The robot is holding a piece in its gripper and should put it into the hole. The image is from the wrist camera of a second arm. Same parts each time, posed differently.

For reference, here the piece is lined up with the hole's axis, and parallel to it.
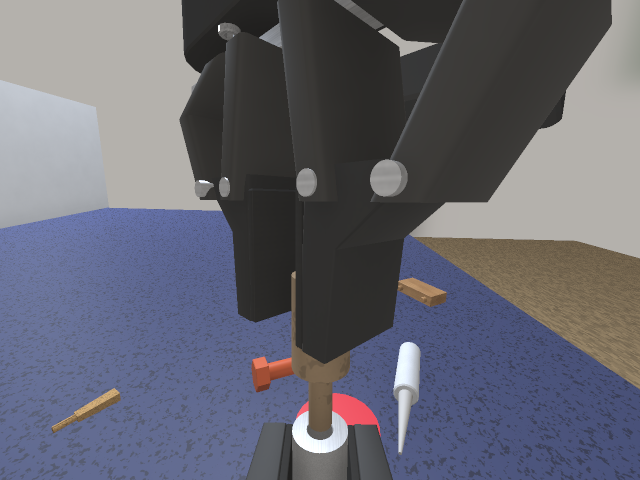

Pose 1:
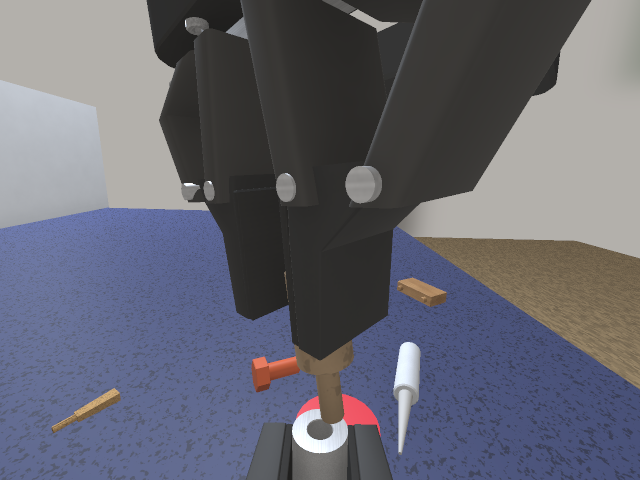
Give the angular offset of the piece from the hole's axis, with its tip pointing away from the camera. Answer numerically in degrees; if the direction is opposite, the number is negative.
-1
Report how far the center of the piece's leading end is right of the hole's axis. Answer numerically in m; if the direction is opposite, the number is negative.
0.003
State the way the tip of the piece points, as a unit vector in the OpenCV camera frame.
[0.12, 0.99, 0.10]

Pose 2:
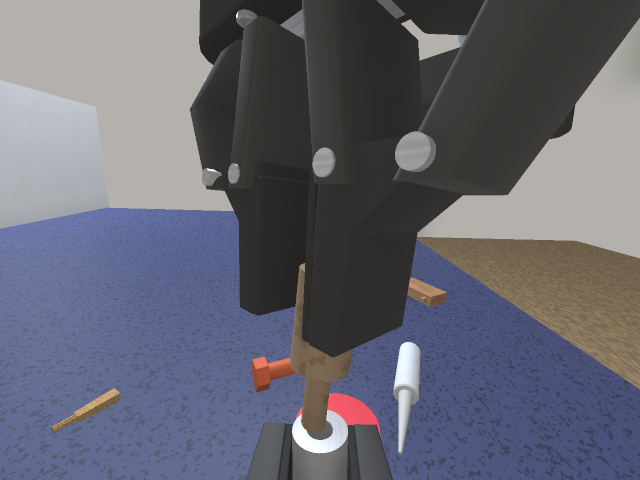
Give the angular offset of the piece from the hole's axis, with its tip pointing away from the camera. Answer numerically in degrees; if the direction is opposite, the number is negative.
0
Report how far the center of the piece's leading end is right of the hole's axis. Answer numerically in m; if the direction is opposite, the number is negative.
-0.002
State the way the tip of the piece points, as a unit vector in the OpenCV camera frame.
[-0.10, 0.99, 0.11]
